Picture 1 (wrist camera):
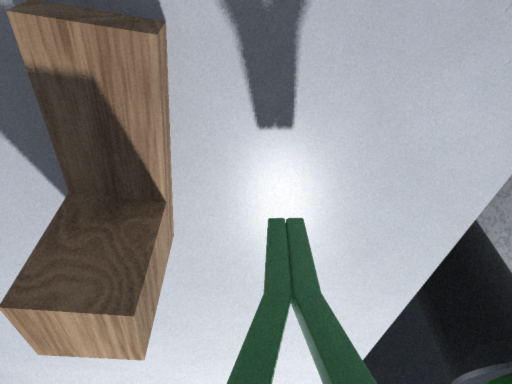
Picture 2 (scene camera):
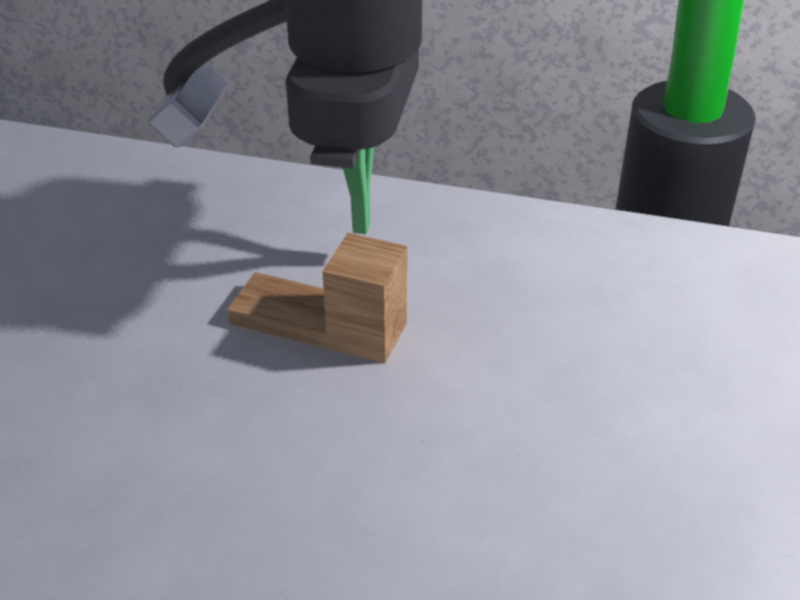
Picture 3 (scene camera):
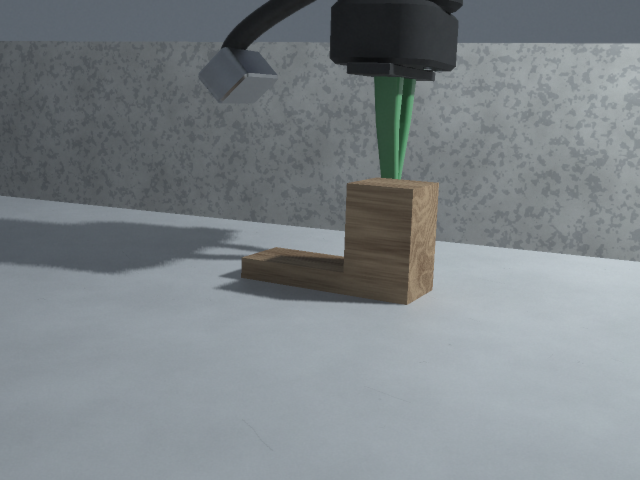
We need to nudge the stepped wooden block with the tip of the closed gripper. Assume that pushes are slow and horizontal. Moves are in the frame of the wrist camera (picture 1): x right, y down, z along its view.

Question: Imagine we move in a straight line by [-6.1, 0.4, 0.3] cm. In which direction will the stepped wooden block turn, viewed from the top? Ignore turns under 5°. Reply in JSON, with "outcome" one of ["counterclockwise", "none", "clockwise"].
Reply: {"outcome": "none"}
